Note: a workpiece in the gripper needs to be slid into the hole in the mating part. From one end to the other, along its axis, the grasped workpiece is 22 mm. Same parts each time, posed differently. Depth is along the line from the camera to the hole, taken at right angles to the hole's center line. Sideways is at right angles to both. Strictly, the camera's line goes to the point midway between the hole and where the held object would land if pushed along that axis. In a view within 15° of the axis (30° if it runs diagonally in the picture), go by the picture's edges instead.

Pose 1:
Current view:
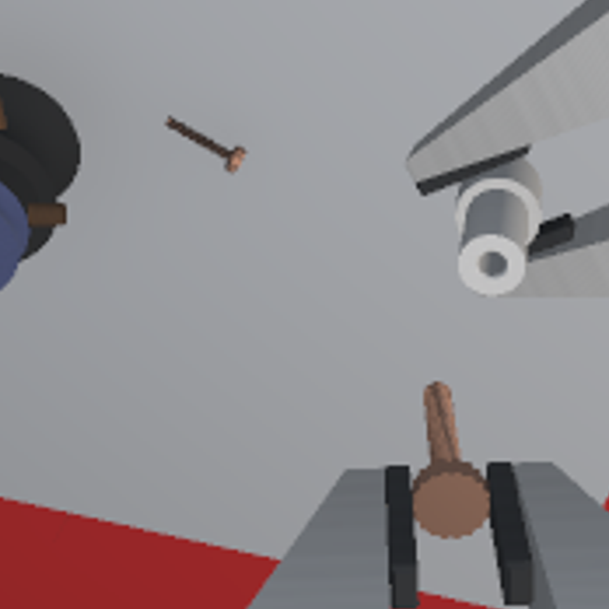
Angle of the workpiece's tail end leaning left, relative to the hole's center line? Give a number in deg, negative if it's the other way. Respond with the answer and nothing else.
-8
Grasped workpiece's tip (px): (437, 393)
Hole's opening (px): (491, 265)
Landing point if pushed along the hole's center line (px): (457, 272)

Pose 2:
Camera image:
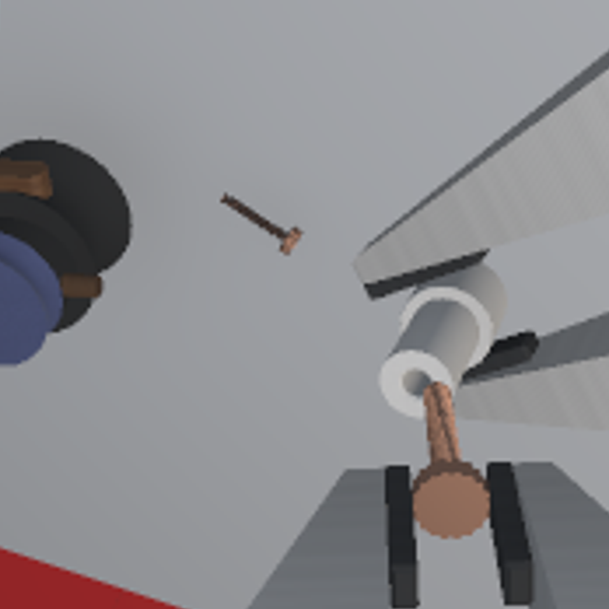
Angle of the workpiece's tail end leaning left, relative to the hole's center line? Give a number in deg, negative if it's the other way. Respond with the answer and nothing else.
-15
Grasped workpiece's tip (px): (437, 393)
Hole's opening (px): (416, 384)
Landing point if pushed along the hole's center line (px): (447, 372)

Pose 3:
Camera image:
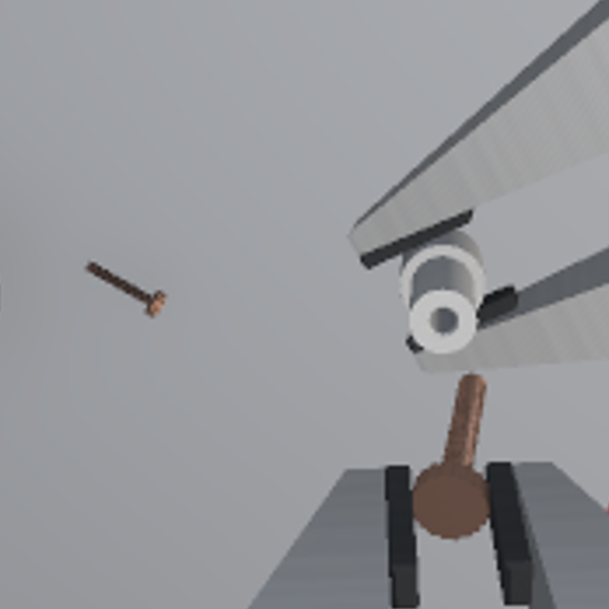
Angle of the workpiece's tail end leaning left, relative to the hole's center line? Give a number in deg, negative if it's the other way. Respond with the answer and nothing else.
7
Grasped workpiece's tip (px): (472, 384)
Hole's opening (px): (442, 321)
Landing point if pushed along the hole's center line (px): (467, 310)

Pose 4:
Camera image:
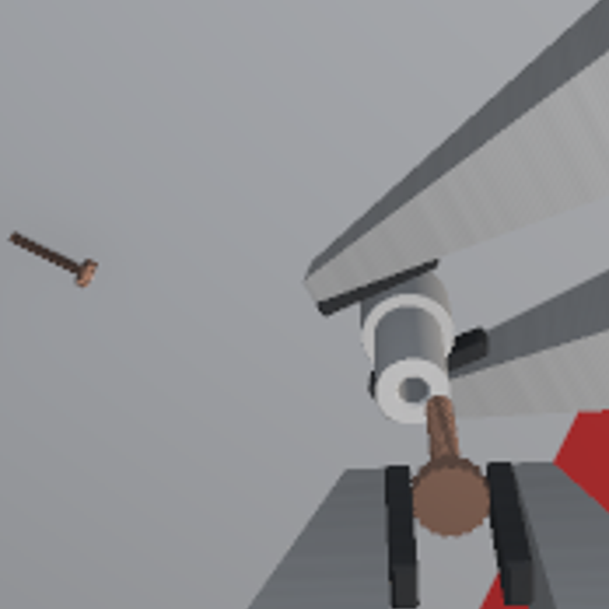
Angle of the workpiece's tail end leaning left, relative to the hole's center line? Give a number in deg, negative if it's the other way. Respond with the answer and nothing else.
0
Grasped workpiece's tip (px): (438, 407)
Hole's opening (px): (412, 391)
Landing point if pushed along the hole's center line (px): (434, 371)

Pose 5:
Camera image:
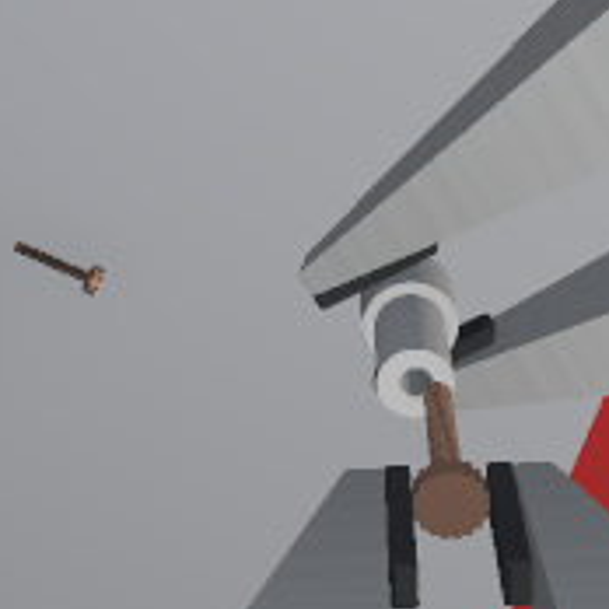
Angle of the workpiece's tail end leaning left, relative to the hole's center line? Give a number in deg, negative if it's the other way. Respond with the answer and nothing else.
0
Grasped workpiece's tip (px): (437, 393)
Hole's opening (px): (415, 383)
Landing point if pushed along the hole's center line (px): (435, 382)
